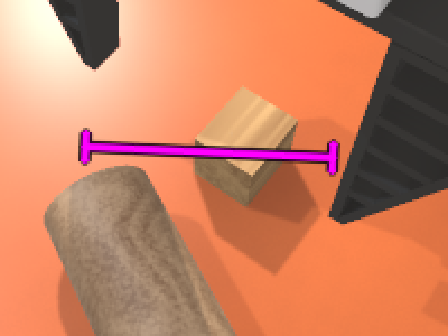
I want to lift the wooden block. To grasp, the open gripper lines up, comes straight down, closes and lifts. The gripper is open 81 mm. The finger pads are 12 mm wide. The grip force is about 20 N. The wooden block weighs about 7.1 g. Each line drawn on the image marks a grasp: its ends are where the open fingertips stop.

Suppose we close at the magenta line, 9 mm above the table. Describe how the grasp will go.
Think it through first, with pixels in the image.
Open fingertips: (85, 146) and (332, 157)
Way in: clear.
The fingers overlap it by 12 mm from their tips.
Width at the pads: 31 mm
Once gripped, the pads press on it head-on.
Weight: about 7.1 g
Center of mass: (244, 146), 2 mm horizontally from the middle of where it's gripped
The pads can hold that.
Answer: It's held firmly, and lifts cleanly.
